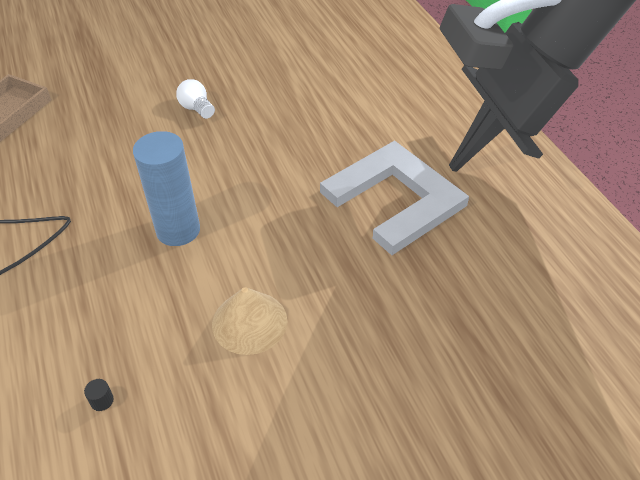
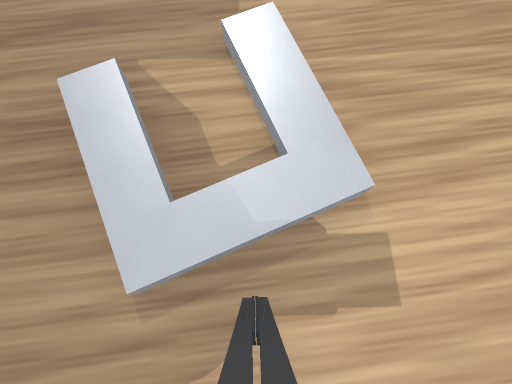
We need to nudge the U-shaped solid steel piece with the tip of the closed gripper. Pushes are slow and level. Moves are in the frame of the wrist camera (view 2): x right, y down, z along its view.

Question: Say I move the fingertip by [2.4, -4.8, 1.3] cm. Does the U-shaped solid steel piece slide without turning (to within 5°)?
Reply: No.

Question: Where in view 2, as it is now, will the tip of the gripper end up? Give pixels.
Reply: [312, 176]

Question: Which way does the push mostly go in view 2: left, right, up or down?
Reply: up

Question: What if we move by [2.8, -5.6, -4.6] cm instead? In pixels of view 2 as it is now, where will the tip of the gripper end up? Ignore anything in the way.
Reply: [369, 131]

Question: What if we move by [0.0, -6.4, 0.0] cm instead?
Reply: [255, 132]
